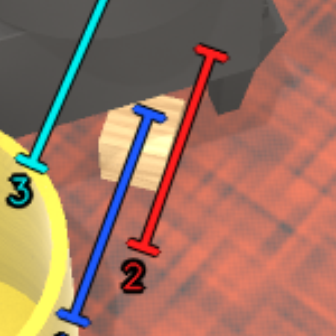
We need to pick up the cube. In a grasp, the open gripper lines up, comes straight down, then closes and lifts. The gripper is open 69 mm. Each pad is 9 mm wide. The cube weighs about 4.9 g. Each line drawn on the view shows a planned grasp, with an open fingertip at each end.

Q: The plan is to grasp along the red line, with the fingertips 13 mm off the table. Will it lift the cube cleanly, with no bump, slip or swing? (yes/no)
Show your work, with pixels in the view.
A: Open fingertips: (143, 247) and (211, 53)
Way in: clear.
The fingers overlap it by 7 mm from their tips.
Width at the pads: 19 mm
Once gripped, the pads press on it head-on.
Weight: about 4.9 g
Center of mass: (142, 139), 9 mm horizontally from the middle of where it's gripped
The pads can hold that.
Answer: yes
